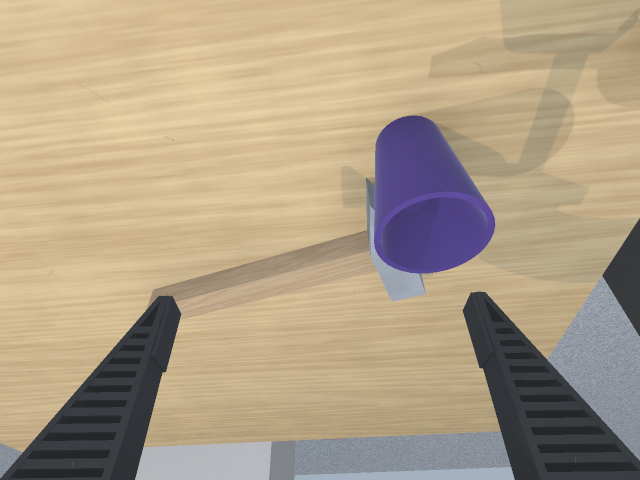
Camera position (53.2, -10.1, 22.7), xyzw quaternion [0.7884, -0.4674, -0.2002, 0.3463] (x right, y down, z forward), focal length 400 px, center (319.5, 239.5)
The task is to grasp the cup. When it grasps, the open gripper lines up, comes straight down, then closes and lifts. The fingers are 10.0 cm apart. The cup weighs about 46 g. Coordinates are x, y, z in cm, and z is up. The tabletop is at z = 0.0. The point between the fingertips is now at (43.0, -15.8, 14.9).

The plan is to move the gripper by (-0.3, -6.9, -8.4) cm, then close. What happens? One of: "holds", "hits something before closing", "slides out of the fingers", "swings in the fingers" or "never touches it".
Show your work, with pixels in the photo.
Open fingertips: (336, 213) and (515, 210)
Their height above the table: 6.5 cm
Way in: clear.
The fingers overlap it by 1.9 cm from their tips.
Width at the pads: 6.1 cm
Once gripped, the pads press on it head-on.
Weight: about 46 g
Center of mass: (418, 183), 0.1 cm horizontally from the middle of where it's gripped
The pads can hold that.
Answer: holds

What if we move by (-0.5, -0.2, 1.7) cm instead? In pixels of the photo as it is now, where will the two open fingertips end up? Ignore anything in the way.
(168, 358) and (474, 354)

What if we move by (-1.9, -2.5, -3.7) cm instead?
(240, 271) and (456, 268)

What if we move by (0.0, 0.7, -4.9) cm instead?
(188, 202) and (424, 199)

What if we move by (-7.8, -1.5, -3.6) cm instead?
(183, 328) and (366, 325)

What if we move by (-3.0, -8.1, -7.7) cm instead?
(331, 257) and (498, 254)

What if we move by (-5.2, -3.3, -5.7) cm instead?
(237, 279) and (416, 277)

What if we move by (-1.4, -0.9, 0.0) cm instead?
(192, 330) and (457, 326)

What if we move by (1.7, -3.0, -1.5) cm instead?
(278, 268) and (547, 265)
